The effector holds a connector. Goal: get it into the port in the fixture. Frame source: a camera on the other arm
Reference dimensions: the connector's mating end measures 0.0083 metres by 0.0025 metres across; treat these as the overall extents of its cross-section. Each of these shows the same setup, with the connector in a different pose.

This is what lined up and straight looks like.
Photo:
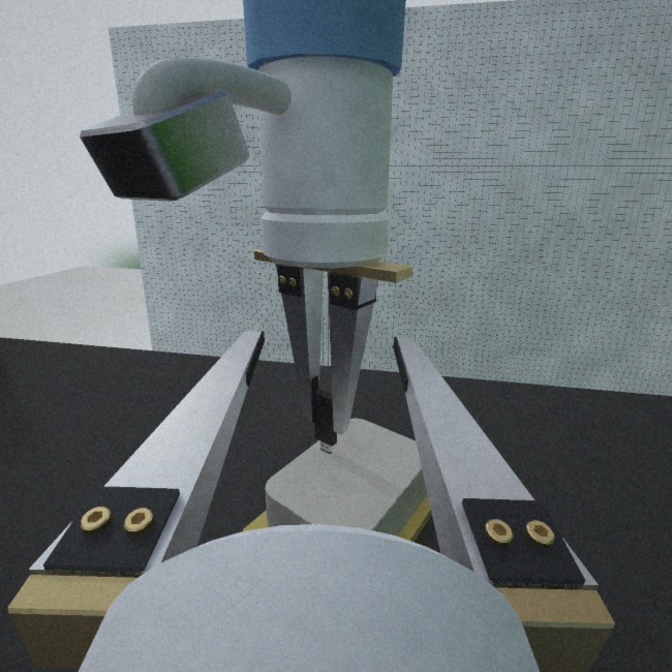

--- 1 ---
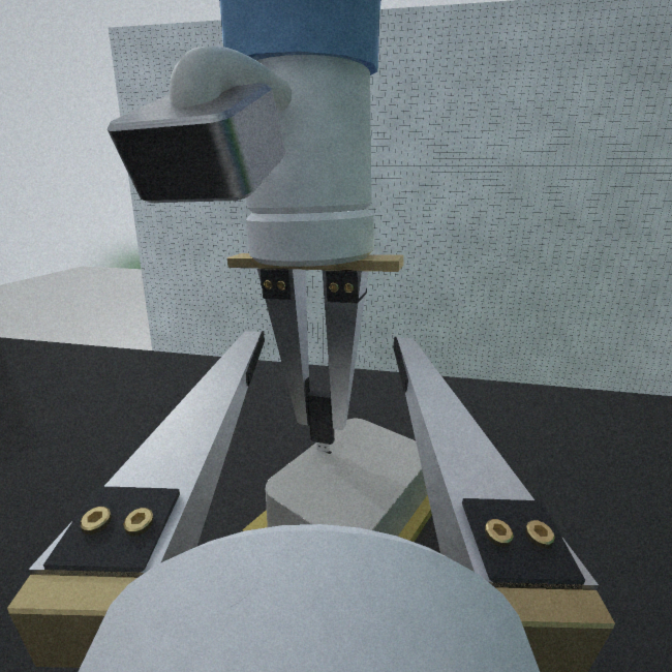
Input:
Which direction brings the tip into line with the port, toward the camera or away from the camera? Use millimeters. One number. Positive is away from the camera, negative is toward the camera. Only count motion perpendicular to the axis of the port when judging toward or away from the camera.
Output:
0.9
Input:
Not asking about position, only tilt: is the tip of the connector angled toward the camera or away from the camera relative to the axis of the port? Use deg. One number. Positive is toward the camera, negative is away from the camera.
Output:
1
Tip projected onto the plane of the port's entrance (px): [323, 451]
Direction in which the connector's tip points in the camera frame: [0.03, 0.96, 0.27]

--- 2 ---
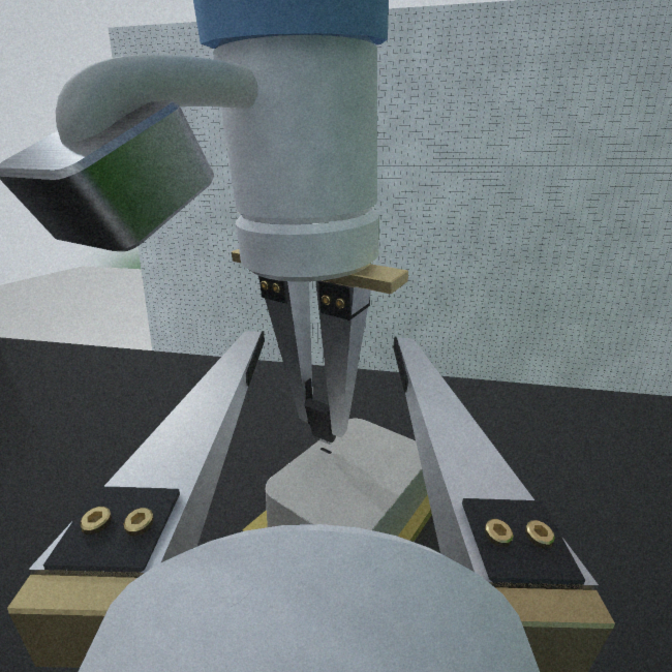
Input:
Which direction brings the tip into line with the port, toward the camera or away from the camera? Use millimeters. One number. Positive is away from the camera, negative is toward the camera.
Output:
-1.6
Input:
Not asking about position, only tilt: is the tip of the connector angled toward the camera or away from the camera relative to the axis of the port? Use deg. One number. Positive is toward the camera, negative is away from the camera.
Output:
-24
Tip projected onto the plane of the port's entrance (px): [325, 448]
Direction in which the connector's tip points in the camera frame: [0.11, 0.75, 0.65]

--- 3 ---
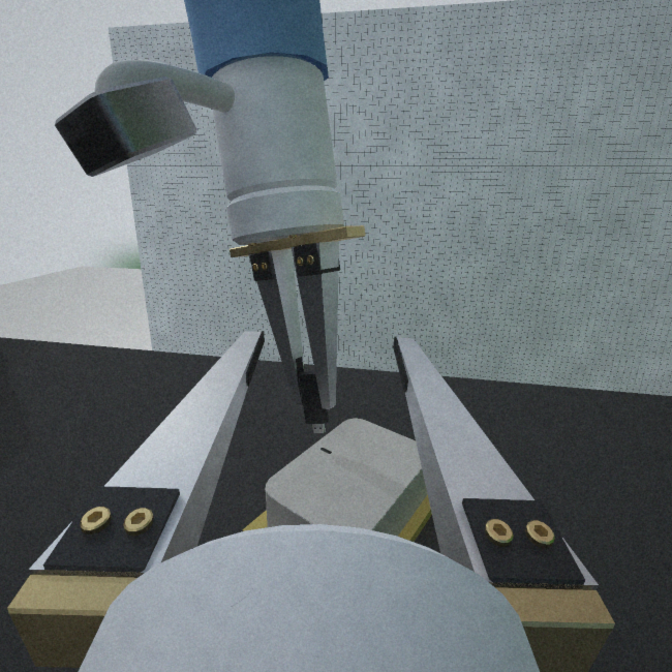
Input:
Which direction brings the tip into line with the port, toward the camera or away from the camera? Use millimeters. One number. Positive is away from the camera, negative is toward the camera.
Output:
-4.3
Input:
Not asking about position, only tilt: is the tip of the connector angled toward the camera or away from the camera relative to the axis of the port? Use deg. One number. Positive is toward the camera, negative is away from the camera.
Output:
10
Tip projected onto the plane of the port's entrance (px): [319, 446]
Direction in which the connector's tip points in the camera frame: [0.13, 0.98, 0.12]
